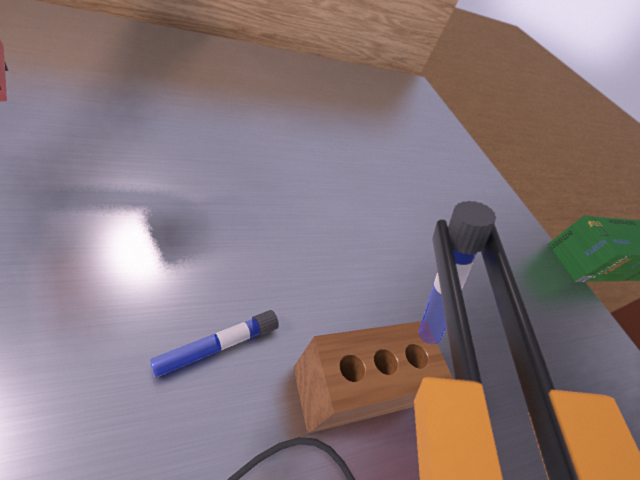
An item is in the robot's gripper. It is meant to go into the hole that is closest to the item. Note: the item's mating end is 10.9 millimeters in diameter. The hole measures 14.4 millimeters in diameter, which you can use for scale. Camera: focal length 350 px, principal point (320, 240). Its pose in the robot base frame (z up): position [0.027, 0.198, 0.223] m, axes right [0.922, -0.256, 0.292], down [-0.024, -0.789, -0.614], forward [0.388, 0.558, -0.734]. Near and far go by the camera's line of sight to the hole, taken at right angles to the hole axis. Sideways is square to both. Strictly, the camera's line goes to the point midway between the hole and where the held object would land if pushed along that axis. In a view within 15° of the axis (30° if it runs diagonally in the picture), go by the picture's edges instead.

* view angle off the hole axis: 34°
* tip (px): (429, 335)

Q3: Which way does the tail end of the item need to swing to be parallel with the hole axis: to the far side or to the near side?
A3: far side
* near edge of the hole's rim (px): (377, 368)

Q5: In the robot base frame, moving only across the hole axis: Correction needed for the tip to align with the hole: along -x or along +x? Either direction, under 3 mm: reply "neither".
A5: -x

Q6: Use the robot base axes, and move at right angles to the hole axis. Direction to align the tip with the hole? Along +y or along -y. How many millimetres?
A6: 0.9 mm +y
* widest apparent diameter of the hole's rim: 28 px
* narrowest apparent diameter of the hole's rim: 21 px
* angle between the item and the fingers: 90°
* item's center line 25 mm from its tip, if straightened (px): (459, 311)
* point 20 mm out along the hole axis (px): (403, 347)
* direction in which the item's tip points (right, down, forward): [0.02, 0.72, 0.69]
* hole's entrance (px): (386, 361)

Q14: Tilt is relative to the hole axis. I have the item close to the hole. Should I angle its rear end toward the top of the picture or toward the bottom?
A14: Bottom

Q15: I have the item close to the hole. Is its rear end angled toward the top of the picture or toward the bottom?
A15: Top
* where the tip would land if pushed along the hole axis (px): (396, 361)

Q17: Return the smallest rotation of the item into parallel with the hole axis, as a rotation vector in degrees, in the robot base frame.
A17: [11, 16, 0]

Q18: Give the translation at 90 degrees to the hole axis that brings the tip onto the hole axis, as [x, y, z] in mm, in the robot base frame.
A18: [-6.7, 0.9, 0.0]

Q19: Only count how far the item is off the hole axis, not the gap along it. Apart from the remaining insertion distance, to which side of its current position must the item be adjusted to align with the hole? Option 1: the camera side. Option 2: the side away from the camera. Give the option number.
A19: 1

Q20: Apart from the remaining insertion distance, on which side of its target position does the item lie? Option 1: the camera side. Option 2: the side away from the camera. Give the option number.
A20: 2
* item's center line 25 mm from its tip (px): (440, 304)
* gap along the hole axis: 35.4 mm

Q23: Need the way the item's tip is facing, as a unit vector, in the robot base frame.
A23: [0.27, -0.19, -0.94]
